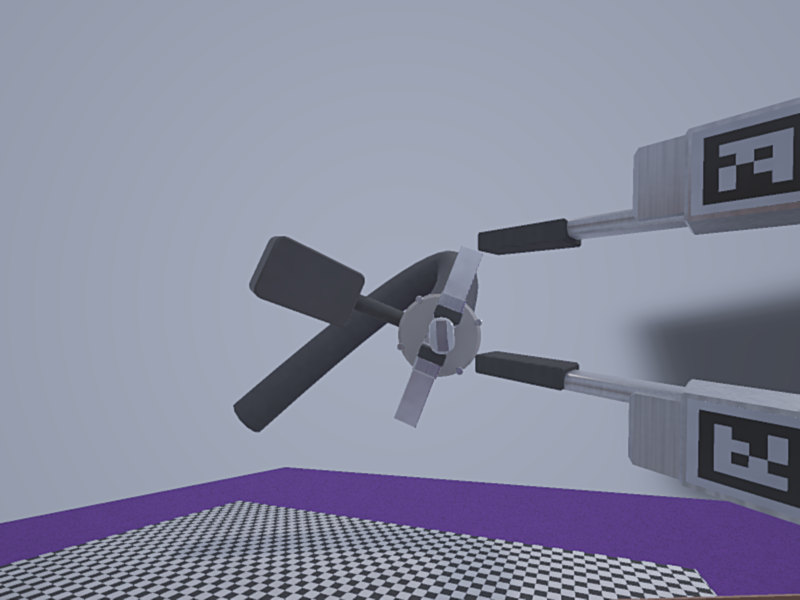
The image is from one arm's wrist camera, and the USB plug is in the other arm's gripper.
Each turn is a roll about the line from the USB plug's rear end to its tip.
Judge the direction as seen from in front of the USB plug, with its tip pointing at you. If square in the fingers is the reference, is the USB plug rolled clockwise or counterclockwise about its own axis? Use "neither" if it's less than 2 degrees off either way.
Counterclockwise
